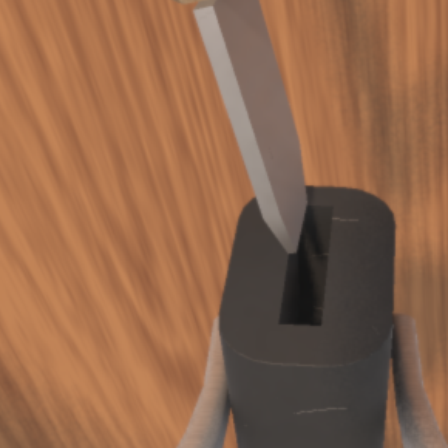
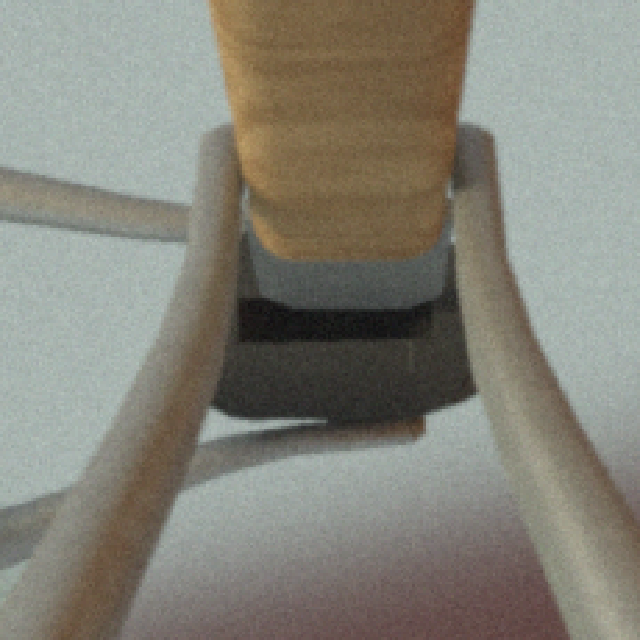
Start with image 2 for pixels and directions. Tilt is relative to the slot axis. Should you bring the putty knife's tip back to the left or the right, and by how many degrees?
The right, 9°
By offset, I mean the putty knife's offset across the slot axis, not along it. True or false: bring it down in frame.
True
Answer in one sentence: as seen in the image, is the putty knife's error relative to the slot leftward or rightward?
Its error is rightward.
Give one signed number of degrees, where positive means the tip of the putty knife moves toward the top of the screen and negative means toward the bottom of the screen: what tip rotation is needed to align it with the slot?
15
